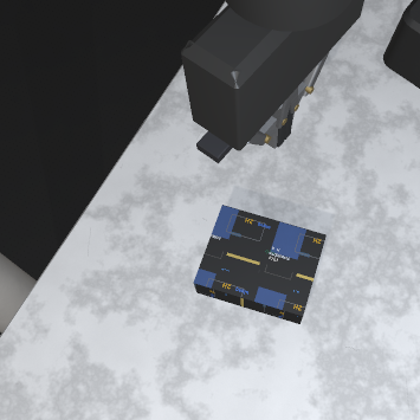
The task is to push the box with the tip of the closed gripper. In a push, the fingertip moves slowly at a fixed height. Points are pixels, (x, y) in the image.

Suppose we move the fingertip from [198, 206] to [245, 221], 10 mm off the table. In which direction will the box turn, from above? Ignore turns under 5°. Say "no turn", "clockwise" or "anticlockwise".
clockwise
